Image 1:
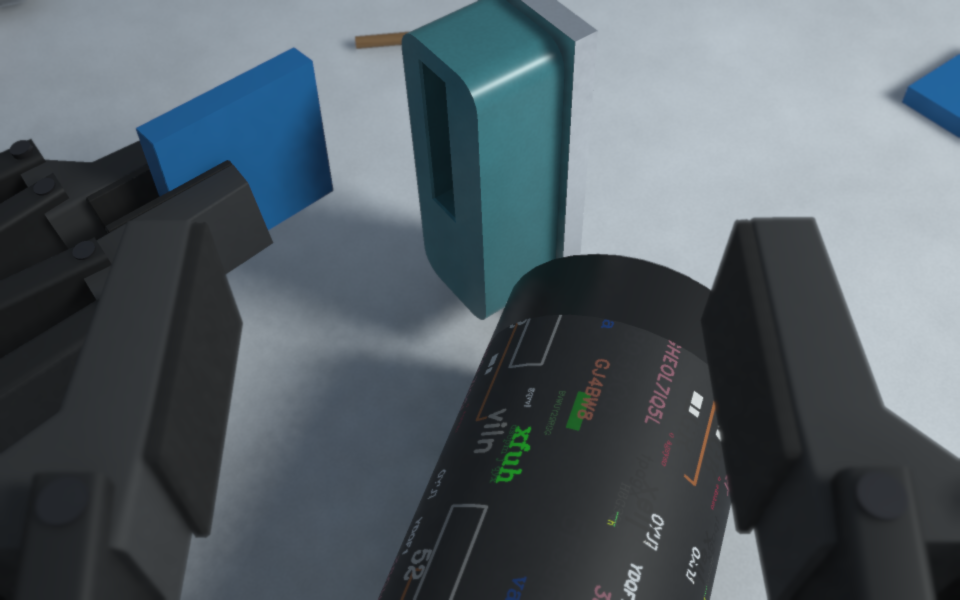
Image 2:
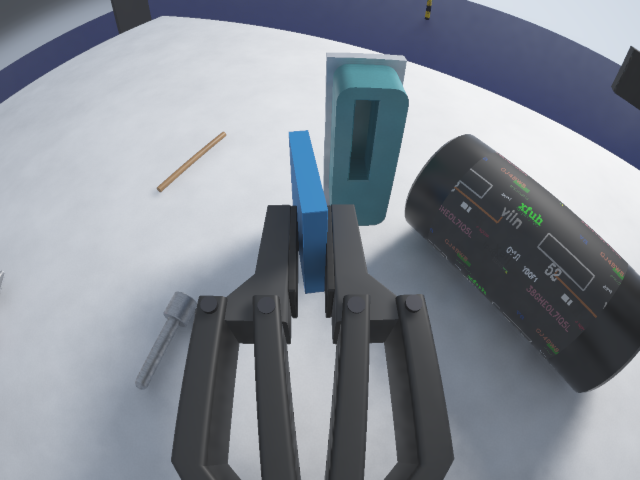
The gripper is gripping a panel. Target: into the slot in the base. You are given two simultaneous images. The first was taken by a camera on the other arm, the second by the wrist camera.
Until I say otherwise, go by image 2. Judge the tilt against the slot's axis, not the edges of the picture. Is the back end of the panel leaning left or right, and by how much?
Right, 8°
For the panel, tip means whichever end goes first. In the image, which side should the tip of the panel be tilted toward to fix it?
Right
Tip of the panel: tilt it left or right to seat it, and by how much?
Right by 8°
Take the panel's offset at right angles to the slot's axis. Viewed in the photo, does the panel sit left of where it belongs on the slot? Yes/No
Yes
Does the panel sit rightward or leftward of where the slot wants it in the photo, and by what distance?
Leftward, 26 mm
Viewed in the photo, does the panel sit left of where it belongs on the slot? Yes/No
Yes
